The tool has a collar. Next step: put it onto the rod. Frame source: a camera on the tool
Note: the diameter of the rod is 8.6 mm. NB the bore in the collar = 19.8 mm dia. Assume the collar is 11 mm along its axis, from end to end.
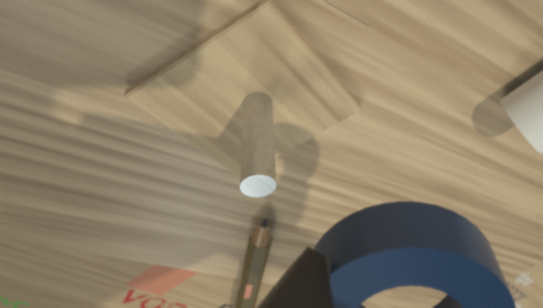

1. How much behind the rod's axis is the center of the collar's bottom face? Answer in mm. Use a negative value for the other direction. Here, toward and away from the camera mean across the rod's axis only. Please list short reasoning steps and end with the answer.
Leading end at [400, 277], rod at [258, 186]
Gap along the axis ≈ 30.5 mm
Pushed straight on, it lands at [368, 152]
Its miss has a component of 17.2 px toward the viewer
Scale that way ≈ 2.66 px/mm
Offset = 17.2 / 2.66 = 6.5 mm
=> -6.5

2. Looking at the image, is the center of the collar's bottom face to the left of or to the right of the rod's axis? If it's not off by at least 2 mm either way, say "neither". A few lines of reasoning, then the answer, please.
Leading end at [400, 277], rod at [258, 186]
Gap along the axis ≈ 30.5 mm
Pushed straight on, it lands at [368, 152]
Its miss has a component of 113.2 px to the right
Scale that way ≈ 4.17 px/mm
Offset = 113.2 / 4.17 = 27.1 mm
=> Right

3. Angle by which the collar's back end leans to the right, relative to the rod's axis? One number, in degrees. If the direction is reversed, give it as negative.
-8

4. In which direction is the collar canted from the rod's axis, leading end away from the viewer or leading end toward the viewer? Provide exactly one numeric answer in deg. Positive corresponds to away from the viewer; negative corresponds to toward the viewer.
18
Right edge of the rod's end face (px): [276, 183]
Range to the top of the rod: 11.0 cm
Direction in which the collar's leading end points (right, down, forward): [0.00, -0.37, 0.93]
